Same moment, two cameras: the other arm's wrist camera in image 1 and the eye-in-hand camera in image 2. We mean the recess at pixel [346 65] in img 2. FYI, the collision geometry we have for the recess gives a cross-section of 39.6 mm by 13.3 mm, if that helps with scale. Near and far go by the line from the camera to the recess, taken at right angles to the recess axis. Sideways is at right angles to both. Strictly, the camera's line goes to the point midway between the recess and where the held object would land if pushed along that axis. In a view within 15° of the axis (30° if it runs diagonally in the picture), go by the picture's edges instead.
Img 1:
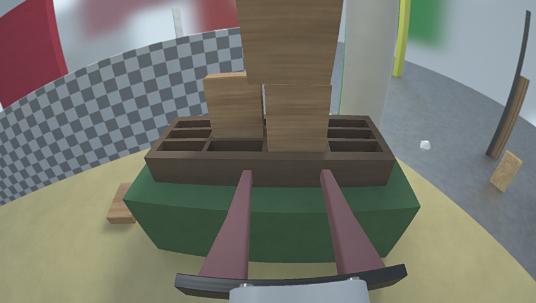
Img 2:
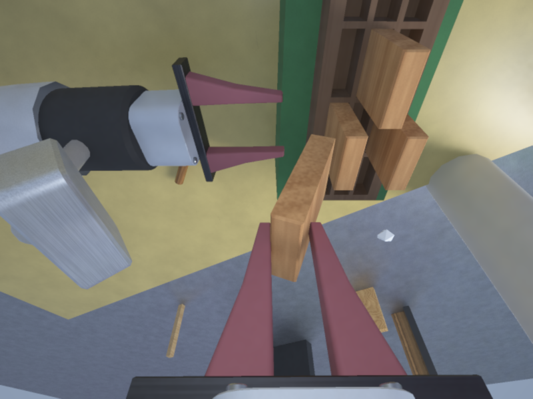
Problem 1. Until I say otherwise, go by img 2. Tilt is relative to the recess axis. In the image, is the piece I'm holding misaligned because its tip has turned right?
Yes
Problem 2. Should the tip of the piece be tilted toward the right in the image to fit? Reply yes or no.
no
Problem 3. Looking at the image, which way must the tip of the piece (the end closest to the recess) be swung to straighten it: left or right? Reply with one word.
left
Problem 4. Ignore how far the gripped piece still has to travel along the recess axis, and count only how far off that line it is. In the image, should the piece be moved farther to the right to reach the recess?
Yes
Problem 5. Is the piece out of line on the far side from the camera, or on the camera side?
On the far side from the camera, 21.4 mm.
